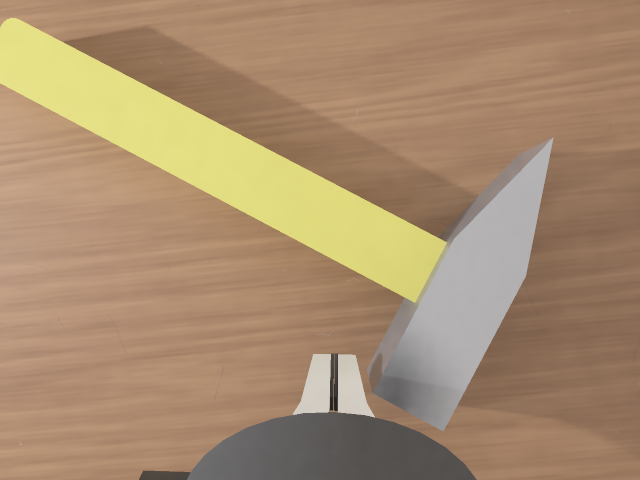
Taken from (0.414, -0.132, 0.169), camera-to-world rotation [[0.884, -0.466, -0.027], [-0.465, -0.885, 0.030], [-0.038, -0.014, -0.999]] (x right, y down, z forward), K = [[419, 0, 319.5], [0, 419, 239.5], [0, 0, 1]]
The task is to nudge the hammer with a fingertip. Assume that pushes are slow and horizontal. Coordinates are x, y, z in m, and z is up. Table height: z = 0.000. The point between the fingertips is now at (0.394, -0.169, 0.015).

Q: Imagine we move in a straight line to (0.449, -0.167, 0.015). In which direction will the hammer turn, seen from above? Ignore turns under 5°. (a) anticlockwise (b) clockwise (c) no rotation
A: a
